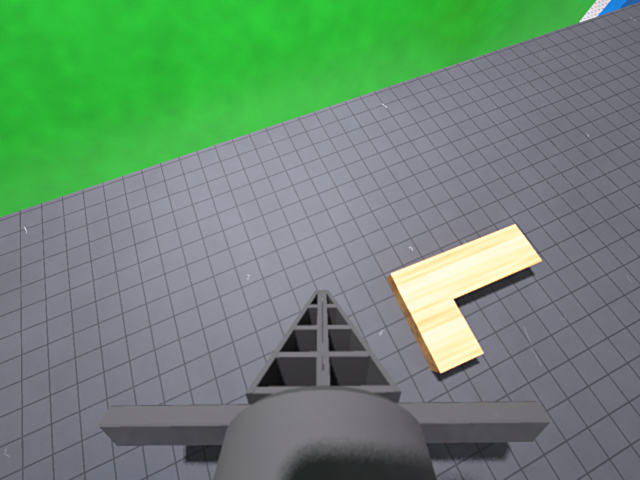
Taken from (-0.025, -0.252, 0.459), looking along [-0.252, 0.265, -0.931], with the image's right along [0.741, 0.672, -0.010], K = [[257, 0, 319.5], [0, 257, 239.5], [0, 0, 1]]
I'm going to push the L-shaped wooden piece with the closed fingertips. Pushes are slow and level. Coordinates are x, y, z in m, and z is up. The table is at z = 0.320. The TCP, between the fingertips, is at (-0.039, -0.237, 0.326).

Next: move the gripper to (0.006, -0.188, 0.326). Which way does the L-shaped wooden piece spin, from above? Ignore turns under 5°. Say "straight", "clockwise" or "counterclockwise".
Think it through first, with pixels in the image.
The push goes from (322, 298) to (451, 286).
In the image, it goes mostly right.
The center of mass is at (456, 285).
The push's line passes through the center of mass.
Pushing right, through the center of mass, slides it with almost no turn.
Answer: straight

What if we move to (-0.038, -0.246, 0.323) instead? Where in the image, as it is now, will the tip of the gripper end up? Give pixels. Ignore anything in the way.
(312, 312)
